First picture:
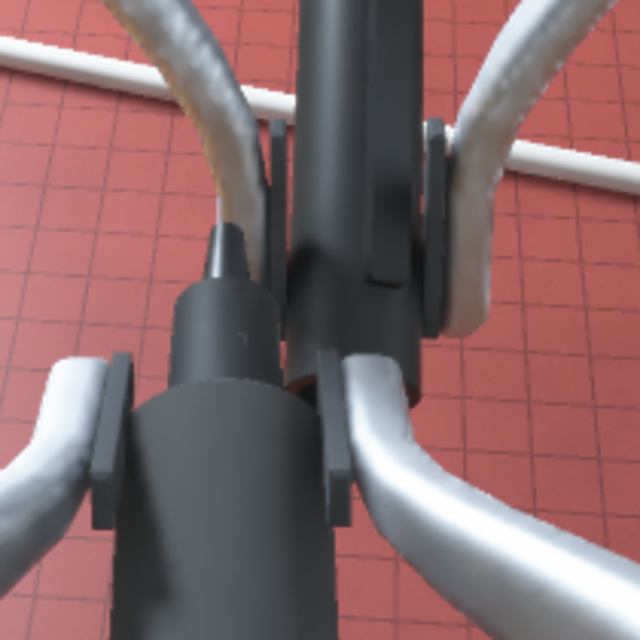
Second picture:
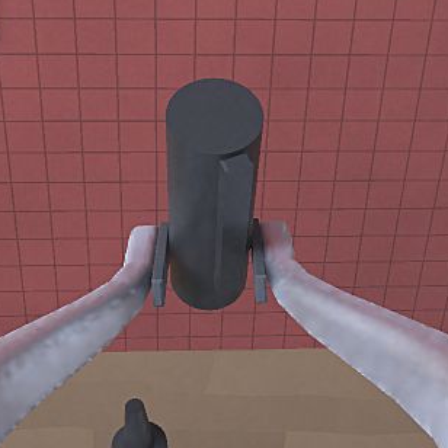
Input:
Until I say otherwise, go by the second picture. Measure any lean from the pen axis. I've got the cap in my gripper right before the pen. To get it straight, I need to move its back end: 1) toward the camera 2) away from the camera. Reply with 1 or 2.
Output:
2
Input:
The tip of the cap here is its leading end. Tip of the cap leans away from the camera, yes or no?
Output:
Yes
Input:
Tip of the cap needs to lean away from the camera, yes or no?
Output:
No
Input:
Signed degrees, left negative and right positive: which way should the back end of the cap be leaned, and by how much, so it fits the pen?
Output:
-2°
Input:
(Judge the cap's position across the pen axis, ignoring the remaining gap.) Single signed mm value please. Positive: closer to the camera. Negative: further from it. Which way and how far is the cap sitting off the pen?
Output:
-28
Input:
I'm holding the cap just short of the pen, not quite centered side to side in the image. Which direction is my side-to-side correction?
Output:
Leftward.
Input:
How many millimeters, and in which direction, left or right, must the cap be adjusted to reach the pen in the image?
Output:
16 mm, left
